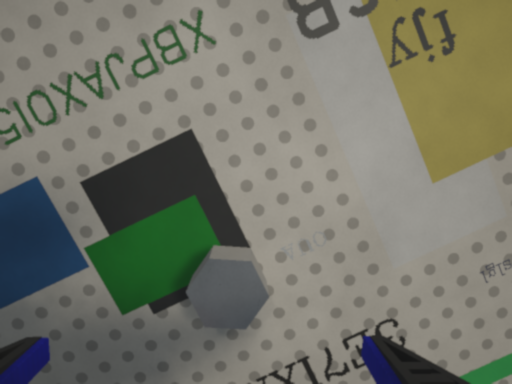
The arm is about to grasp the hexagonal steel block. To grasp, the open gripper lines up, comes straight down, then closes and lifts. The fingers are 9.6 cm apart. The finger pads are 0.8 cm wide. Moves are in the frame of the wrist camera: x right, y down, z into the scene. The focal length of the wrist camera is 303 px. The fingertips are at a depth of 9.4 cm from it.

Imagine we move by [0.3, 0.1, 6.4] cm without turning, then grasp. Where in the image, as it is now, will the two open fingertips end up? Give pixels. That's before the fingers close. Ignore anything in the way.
[140, 286] and [324, 286]

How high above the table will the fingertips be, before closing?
0.8 cm

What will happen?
It's held firmly, and lifts cleanly.

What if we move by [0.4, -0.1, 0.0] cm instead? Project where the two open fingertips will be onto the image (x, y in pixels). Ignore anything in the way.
[64, 344] and [374, 342]

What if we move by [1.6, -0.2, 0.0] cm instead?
[102, 341] and [411, 340]
